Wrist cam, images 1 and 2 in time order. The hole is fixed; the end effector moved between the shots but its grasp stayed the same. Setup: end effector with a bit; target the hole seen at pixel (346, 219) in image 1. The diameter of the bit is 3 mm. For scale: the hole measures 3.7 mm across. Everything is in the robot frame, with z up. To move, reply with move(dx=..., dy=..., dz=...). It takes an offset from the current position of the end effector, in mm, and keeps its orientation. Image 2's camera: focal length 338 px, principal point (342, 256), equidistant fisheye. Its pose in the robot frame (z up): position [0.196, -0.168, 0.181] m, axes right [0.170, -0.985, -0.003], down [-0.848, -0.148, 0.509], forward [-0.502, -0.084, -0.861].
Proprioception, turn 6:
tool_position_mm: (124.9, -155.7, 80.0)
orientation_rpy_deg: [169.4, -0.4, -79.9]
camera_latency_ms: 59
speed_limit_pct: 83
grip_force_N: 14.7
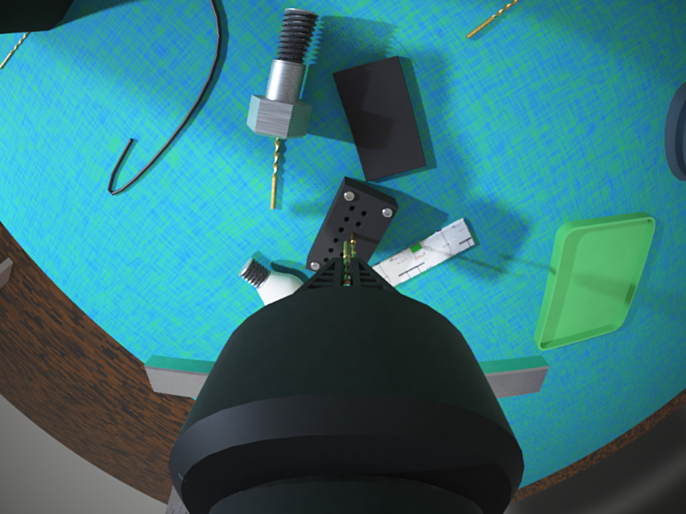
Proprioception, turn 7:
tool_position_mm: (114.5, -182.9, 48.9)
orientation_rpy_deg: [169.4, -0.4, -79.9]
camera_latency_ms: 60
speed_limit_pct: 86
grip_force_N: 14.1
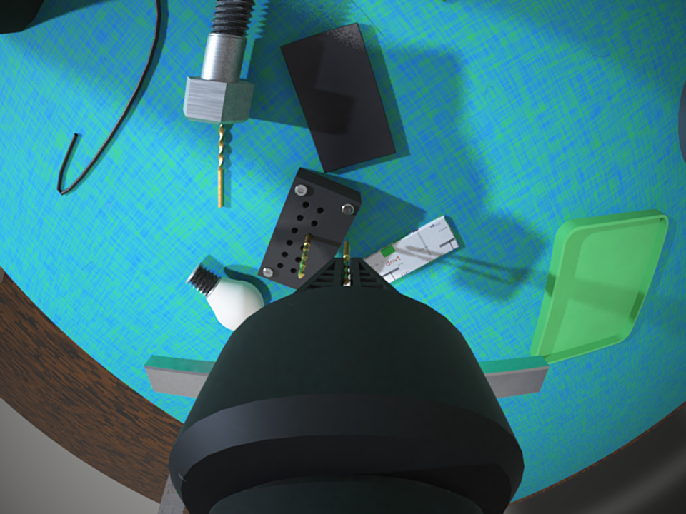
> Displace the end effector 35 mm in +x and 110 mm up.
move(dx=35.0, dy=0.0, dz=110.0)
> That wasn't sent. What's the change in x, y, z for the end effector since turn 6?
(-10.4, -27.2, -31.1)
